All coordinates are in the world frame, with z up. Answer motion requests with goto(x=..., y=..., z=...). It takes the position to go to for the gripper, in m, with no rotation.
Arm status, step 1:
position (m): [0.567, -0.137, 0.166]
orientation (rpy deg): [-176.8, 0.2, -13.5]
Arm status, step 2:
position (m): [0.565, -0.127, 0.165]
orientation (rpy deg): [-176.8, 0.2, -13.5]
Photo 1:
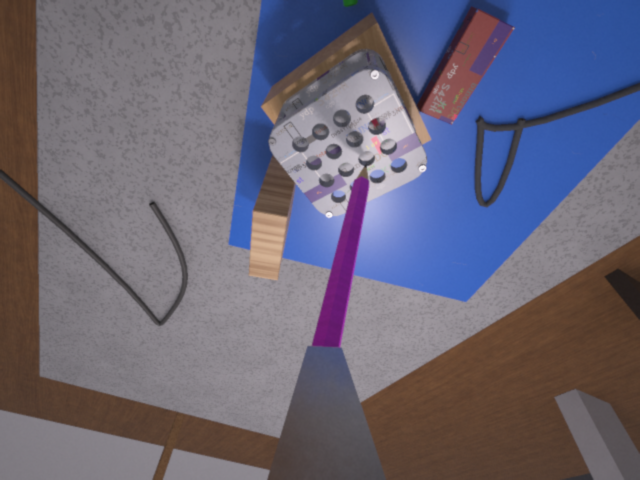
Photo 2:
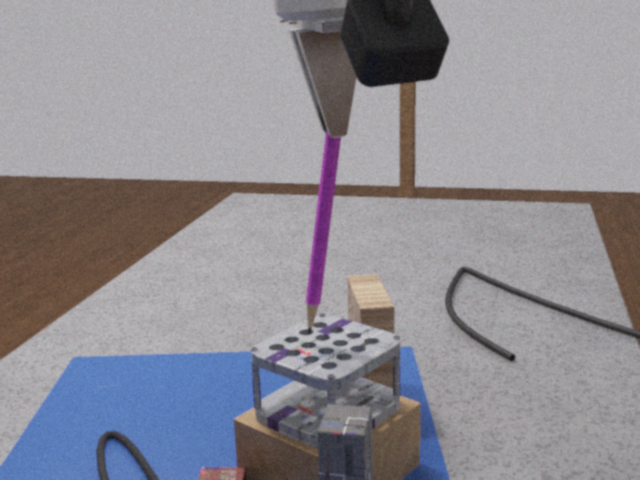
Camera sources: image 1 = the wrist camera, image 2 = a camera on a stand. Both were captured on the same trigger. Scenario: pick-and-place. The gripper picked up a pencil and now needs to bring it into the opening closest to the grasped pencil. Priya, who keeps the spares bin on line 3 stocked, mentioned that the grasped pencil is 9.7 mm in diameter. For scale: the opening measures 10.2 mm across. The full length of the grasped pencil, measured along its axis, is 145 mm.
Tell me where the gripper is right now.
[0.565, -0.127, 0.165]
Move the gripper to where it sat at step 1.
goto(x=0.567, y=-0.137, z=0.166)
